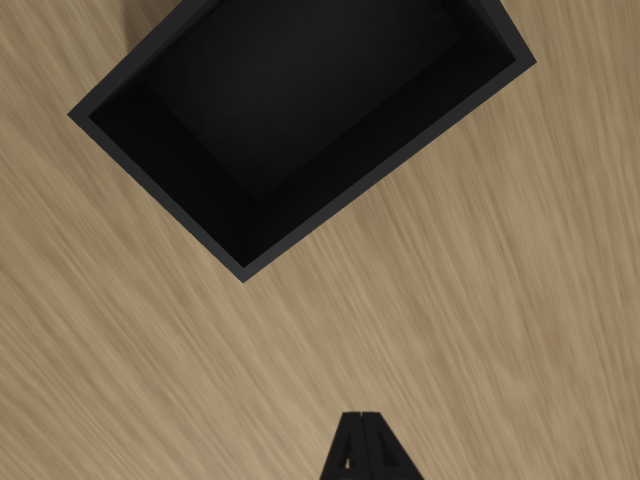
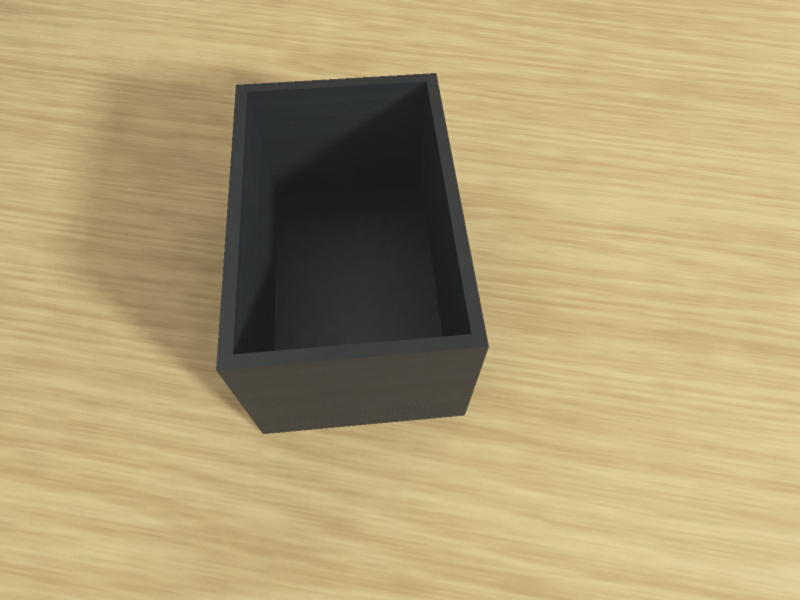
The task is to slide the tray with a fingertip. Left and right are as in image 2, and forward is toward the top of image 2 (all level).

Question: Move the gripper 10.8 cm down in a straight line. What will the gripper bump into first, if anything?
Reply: The tray
